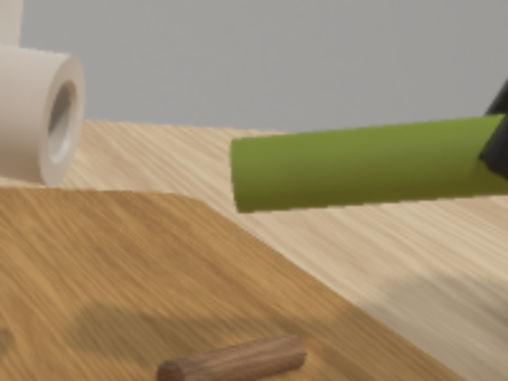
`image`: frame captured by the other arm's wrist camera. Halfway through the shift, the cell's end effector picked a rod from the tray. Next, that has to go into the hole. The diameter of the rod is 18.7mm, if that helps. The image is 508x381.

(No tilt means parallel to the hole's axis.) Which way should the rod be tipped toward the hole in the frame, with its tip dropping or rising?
rising

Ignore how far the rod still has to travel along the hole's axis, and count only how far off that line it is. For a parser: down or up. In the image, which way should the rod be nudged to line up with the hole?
up
